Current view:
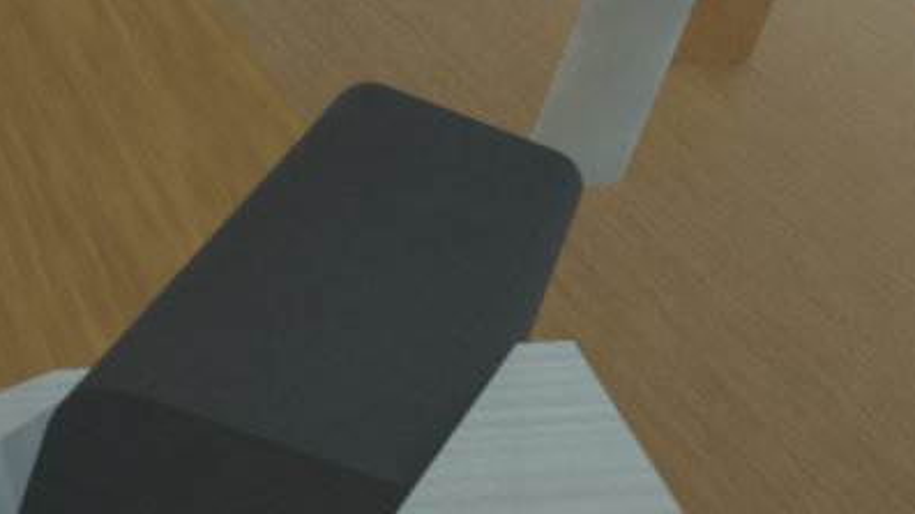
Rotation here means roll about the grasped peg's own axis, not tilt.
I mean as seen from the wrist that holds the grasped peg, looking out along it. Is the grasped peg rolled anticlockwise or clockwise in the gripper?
Clockwise
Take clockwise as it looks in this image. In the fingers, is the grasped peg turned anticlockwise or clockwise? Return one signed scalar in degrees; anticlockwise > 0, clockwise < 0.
-27
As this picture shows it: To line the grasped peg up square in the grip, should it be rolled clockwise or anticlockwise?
Anticlockwise
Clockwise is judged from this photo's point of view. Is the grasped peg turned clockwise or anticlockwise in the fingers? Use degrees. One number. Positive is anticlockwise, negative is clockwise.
-27
